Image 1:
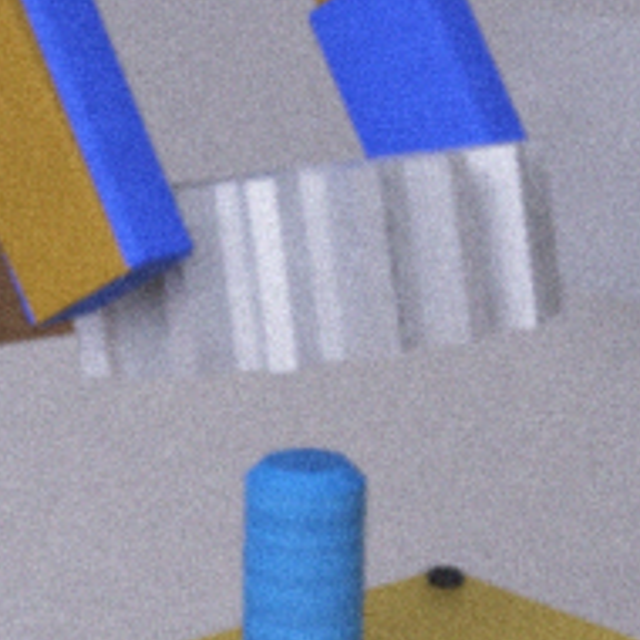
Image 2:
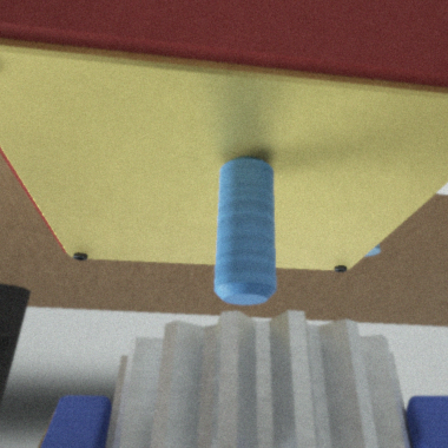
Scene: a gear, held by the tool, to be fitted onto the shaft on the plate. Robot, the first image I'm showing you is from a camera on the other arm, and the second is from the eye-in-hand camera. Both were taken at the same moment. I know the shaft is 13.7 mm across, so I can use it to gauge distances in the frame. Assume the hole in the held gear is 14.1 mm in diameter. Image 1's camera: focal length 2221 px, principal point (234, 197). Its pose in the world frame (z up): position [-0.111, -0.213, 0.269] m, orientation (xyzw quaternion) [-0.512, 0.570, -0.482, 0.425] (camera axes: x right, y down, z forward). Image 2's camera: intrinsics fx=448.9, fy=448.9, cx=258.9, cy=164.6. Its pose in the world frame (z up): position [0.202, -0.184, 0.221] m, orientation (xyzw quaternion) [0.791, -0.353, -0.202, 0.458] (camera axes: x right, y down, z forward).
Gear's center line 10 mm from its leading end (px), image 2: (258, 420)
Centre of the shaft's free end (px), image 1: (305, 460)
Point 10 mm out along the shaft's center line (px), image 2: (244, 348)
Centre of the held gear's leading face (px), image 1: (321, 340)
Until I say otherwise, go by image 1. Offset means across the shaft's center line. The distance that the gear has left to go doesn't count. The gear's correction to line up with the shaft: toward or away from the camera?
Toward
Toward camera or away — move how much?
2 mm toward the camera.
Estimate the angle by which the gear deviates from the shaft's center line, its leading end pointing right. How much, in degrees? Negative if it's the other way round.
8.2
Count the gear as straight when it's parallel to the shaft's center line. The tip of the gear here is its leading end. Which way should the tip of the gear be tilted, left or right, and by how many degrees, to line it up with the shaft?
Left, 8.2 degrees
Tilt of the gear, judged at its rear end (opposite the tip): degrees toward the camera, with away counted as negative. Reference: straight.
-8.2°
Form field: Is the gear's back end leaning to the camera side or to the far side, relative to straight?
The back end leans 8.2° to the far side.
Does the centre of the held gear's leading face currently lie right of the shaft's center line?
Yes
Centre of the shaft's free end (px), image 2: (245, 299)
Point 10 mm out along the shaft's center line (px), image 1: (307, 373)
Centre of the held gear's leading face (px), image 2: (257, 365)
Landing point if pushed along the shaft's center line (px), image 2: (257, 299)
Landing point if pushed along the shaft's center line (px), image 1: (319, 454)
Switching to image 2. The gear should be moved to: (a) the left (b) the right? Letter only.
a
